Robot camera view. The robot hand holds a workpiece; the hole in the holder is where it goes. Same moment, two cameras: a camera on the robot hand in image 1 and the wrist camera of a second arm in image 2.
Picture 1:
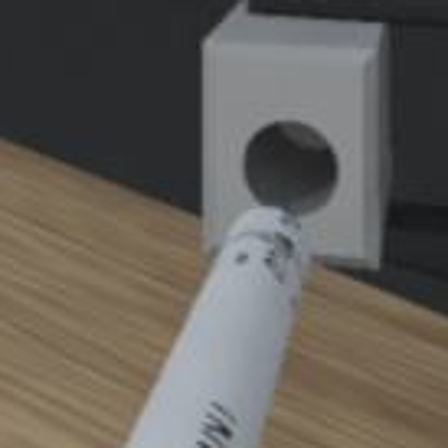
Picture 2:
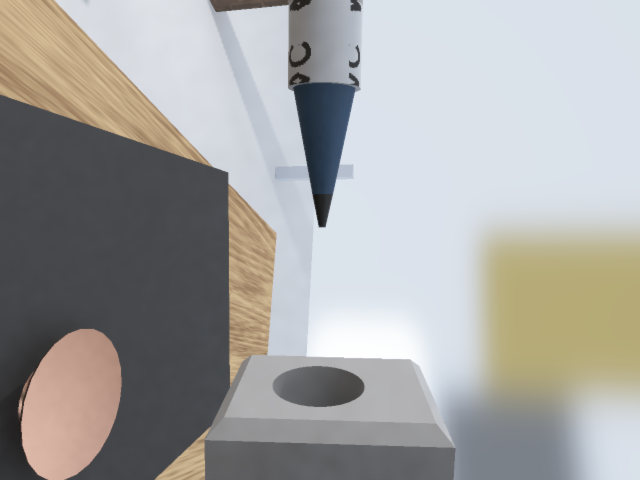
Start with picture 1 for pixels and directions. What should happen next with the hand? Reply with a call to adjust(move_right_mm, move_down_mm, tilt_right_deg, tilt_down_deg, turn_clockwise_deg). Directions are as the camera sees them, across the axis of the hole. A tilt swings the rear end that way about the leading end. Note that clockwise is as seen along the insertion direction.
adjust(-1.1, 0.1, 0, 0, 0)
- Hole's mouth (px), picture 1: (290, 168)
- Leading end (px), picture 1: (283, 209)
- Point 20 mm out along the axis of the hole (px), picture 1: (273, 209)
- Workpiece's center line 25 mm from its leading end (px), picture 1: (258, 275)
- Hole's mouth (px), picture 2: (318, 384)
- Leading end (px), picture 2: (322, 227)
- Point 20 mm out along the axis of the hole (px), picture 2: (321, 227)
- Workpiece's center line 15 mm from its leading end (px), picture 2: (324, 96)
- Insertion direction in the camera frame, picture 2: [-0.02, 0.99, 0.14]
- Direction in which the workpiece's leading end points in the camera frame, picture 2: [-0.02, 0.99, 0.14]
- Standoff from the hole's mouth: 20 mm
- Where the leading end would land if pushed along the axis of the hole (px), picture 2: (319, 388)
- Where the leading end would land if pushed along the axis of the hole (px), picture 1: (299, 167)
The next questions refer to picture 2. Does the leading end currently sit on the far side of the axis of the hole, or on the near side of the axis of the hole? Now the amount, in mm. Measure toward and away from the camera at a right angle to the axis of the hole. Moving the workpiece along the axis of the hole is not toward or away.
1 mm to the near side
